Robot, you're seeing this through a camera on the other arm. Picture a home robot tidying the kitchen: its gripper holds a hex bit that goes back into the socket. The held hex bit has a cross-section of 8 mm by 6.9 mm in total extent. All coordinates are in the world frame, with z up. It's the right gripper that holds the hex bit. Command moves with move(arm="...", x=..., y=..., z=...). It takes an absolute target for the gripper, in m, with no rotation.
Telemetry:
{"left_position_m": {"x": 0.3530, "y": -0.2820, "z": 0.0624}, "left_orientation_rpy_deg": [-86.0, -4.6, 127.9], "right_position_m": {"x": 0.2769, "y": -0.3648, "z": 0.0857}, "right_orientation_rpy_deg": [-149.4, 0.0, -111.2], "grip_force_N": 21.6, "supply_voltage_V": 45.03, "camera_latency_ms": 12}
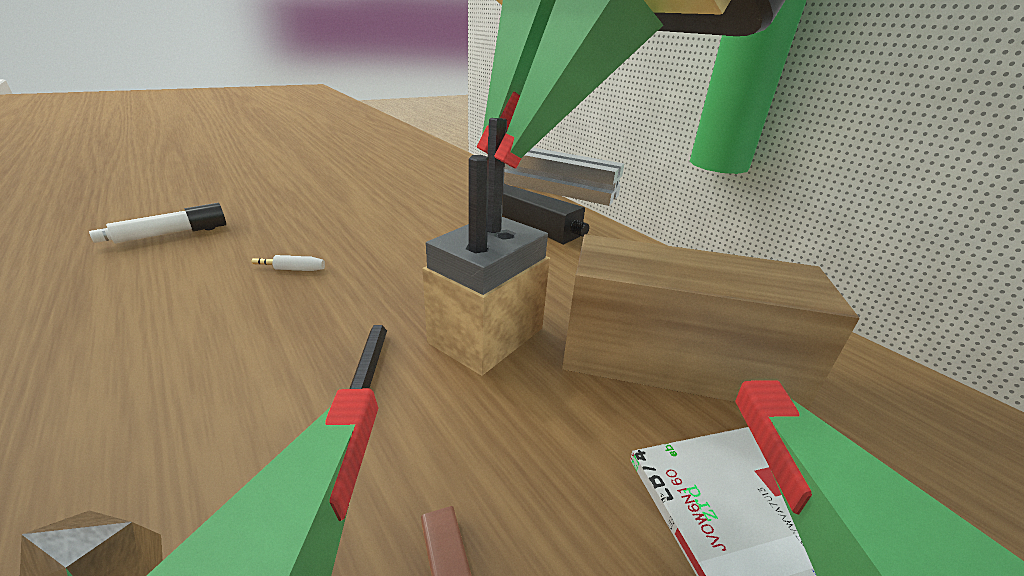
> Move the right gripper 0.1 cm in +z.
move(arm="right", x=0.2769, y=-0.3648, z=0.0867)
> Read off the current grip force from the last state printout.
21.6 N
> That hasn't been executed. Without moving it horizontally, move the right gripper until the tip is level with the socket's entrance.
move(arm="right", x=0.2769, y=-0.3648, z=0.0851)
